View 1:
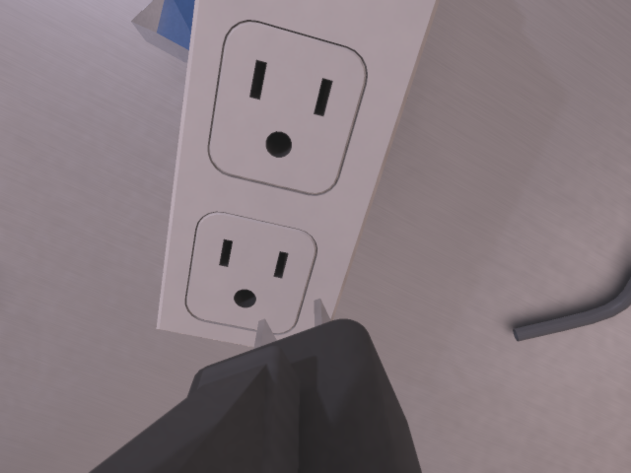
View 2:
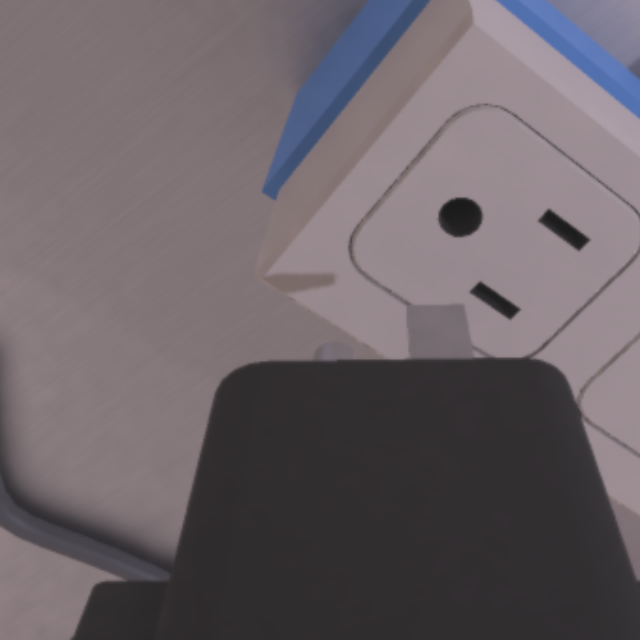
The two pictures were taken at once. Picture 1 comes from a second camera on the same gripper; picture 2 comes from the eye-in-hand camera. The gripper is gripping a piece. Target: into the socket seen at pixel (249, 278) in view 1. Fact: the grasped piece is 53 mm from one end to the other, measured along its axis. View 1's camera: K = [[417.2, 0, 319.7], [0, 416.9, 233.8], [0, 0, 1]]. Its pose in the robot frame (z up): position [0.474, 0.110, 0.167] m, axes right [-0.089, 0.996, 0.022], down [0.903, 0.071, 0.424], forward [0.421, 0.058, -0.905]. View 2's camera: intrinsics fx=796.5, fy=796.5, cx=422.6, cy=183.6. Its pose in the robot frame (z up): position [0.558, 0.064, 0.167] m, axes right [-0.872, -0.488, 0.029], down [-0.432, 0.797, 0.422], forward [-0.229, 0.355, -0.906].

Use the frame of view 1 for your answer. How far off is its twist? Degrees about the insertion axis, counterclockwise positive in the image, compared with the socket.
+37

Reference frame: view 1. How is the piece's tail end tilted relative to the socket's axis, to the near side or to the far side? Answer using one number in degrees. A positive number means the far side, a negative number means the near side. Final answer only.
-3

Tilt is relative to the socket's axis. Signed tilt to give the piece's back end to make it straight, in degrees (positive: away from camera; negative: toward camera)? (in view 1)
+3°

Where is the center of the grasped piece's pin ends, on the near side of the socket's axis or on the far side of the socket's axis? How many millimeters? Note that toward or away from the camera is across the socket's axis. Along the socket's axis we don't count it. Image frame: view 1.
7.0 mm to the far side

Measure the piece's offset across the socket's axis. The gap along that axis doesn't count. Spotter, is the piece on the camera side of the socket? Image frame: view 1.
No

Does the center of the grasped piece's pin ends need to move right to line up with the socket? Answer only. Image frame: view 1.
no

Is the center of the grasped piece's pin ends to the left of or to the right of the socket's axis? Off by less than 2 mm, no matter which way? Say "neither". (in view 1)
right
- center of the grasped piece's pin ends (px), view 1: [304, 338]
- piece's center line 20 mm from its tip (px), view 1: [304, 408]
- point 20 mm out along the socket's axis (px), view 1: [235, 332]
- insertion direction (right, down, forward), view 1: [-0.02, -0.42, 0.91]
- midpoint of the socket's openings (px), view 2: [497, 243]
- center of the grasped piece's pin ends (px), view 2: [387, 355]
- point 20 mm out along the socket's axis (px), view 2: [520, 343]
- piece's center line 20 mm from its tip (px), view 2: [392, 496]
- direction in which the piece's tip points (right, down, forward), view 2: [-0.07, -0.45, 0.89]
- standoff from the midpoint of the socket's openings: 10.9 mm
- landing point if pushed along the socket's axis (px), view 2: [388, 301]
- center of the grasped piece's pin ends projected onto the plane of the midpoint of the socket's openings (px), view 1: [305, 309]
